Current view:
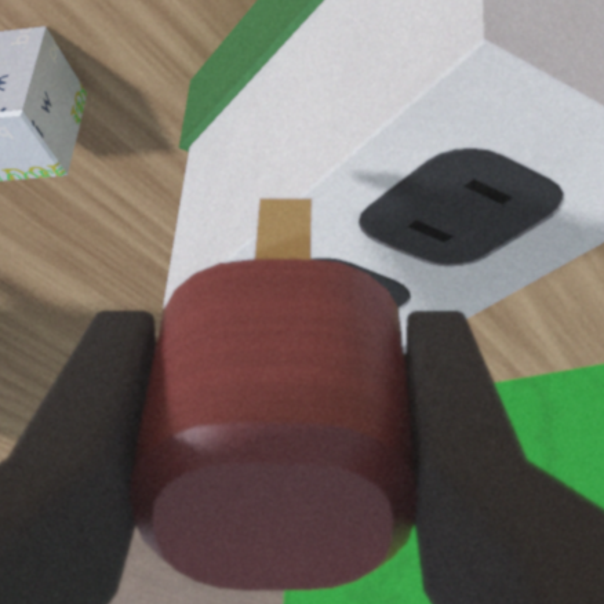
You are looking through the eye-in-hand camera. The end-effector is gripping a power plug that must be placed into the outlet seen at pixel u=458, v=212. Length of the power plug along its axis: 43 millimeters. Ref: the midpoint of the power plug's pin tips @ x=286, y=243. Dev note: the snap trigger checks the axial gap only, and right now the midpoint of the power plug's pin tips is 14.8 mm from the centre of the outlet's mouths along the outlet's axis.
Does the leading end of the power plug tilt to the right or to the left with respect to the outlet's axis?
left

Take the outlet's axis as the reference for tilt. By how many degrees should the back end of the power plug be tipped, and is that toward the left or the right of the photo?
4°, toward the left.

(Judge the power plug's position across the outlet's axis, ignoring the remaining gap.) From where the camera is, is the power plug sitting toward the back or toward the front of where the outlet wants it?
front

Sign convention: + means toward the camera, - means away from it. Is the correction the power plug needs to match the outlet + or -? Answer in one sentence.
The correction is -.

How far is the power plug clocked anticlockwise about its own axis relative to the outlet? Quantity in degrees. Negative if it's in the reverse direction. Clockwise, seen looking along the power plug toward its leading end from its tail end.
34

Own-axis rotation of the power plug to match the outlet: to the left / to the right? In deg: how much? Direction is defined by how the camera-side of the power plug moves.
right, 34°

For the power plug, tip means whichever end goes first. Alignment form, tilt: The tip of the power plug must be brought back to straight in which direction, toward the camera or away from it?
The tip must be brought back 20° toward the camera.

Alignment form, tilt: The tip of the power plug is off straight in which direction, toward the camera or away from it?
The tip is off straight by 20° away from the camera.

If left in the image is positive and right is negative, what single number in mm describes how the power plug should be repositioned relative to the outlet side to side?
-22.5 mm

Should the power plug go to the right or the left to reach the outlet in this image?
The right

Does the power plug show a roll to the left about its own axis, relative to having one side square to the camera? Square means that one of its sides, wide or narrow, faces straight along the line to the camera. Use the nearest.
yes

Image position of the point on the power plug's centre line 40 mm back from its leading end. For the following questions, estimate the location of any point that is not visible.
x=274, y=505

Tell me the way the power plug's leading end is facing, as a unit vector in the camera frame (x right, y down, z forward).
[0.00, -0.62, 0.79]

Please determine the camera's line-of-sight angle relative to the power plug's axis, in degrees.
37°

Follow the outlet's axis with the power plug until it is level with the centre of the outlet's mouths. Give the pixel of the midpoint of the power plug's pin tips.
x=295, y=148
